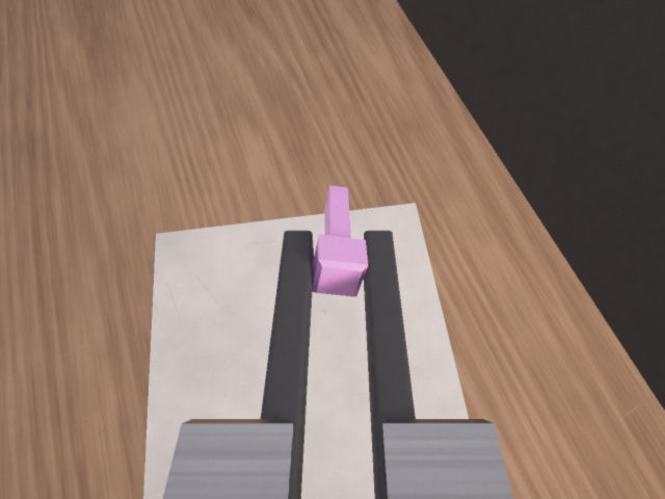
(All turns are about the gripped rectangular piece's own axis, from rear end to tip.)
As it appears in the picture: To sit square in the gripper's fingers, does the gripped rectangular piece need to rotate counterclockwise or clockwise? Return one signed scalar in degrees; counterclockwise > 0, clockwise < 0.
11
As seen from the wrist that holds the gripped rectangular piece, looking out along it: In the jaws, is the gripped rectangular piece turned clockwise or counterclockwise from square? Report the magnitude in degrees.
Clockwise, 11 degrees
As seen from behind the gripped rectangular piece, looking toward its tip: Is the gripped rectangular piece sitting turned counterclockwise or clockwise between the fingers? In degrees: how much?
Clockwise, 11 degrees
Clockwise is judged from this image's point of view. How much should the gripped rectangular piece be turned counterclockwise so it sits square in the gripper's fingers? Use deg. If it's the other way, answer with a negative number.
11
